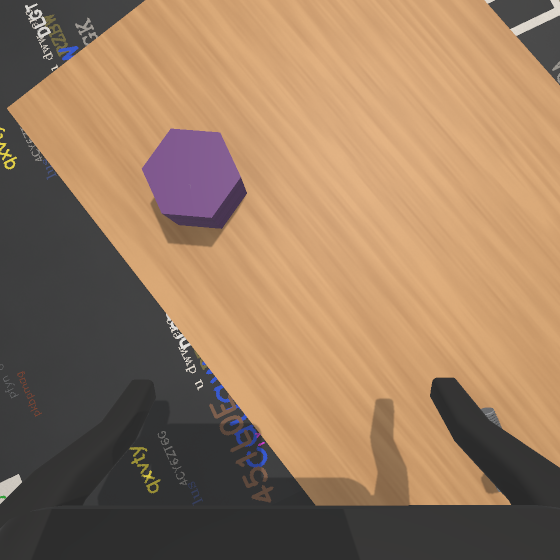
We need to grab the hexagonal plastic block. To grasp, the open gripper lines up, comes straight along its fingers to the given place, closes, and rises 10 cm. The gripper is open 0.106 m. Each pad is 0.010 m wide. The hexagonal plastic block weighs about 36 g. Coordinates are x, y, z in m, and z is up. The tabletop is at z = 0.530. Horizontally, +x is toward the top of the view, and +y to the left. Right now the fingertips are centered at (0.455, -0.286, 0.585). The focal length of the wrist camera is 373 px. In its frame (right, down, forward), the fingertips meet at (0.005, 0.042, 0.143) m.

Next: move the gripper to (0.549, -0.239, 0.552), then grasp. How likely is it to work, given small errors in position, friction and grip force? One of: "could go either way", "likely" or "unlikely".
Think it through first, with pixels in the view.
Open fingertips: (87, 178) and (304, 174)
Their height above the table: 0.022 m
Way in: clear.
The fingers overlap it by 0.008 m from their tips.
Width at the pads: 0.046 m
Once gripped, the pads press on it head-on.
Weight: about 36 g
Center of mass: (198, 181)
The pads can hold that.
Answer: likely
